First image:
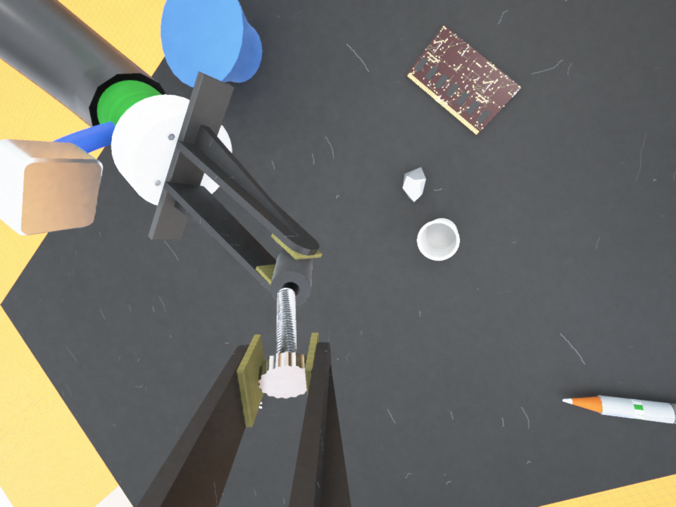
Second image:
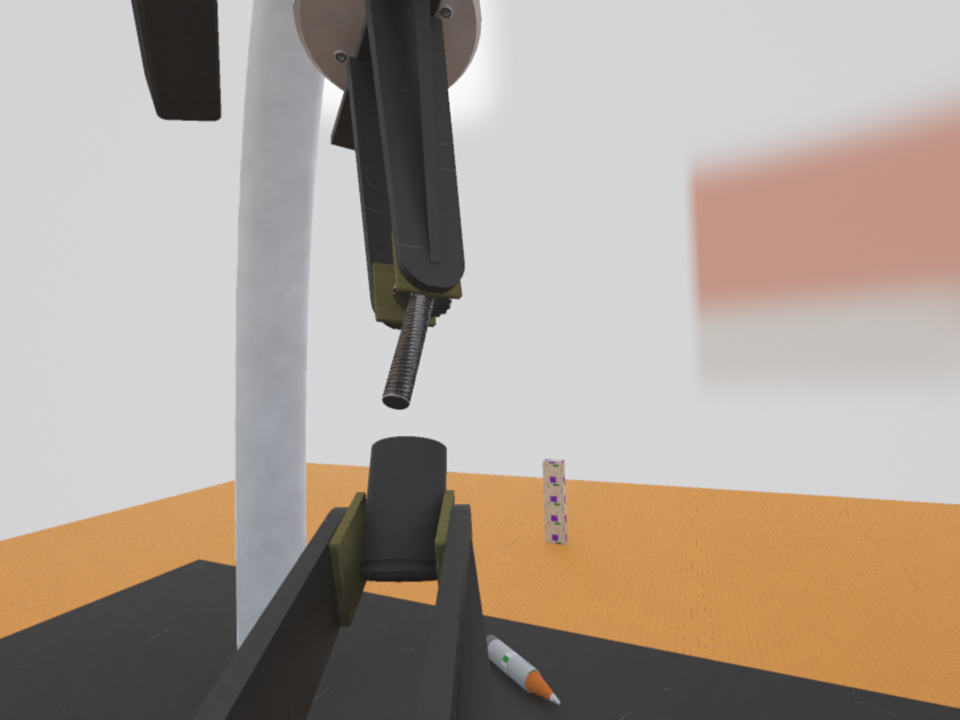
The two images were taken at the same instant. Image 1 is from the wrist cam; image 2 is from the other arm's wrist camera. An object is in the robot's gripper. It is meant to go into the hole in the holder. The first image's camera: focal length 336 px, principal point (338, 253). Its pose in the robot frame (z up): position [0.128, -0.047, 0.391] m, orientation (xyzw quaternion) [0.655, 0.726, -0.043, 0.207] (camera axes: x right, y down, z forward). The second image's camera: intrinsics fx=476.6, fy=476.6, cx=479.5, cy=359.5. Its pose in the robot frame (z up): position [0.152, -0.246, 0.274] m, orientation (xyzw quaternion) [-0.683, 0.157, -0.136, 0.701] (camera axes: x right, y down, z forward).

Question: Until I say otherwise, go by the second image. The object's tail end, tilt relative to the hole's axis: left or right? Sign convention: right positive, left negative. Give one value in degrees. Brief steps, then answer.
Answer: Leading end at (395, 403)
30 mm back along its center line: (416, 320)
If it were straight, that would be at (402, 311)
The difference has a component of 14.8 px right
At about 3.3 px/mm, that's 14.8 / 3.3 = 4.5 mm
Its tail end leans asin(4.5 / 30) = 9° that way, so its leading end points left
=> 9

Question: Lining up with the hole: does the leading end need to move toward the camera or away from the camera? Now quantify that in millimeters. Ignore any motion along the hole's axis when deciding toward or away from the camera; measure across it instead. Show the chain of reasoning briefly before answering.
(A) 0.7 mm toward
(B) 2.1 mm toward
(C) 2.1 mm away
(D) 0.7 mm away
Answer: The second image: leading end at (395, 403), hole at (409, 447)
The first image: leading end at (286, 294), hole at (290, 289)
Let g be the gap along the axis, d the offset away from the second image's camera, and s the offset to the right in the second image
s ≈ -4.6 mm
In the second image it looks 11.8 mm out along the axis: 0.95 g - 0.3 d - 0.01 s = 11.8
In the first image it looks -1.7 mm across the axis (right is positive): 1.0 d - 0.08 s = -1.7
Solving: g = 11.7 mm, d = -2.1 mm
=> C

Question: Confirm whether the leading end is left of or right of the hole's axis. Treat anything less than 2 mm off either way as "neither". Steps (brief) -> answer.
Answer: Leading end at (395, 403), hole at (409, 447)
Gap along the axis ≈ 11.7 mm
Pushed straight in, it lands at (392, 444)
Its miss has a component of 17.6 px left
Scale that way ≈ 3.83 px/mm
Offset = 17.6 / 3.83 = 4.6 mm
=> Left

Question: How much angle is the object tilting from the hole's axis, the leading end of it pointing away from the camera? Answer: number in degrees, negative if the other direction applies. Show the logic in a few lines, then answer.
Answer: Leading end at (395, 403)
30 mm back along its center line: (416, 320)
If it were straight, that would be at (402, 311)
The difference has a component of 6.5 px away from the camera
At about 1.78 px/mm, that's 6.5 / 1.78 = 3.7 mm
Its tail end leans asin(3.7 / 30) = 7° that way, so its leading end points toward the camera
=> -7
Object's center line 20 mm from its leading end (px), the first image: (286, 327)
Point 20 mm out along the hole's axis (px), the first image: (287, 313)
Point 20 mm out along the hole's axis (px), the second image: (413, 380)
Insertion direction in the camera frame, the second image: [0.01, 0.88, -0.47]
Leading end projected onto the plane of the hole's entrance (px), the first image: (288, 280)
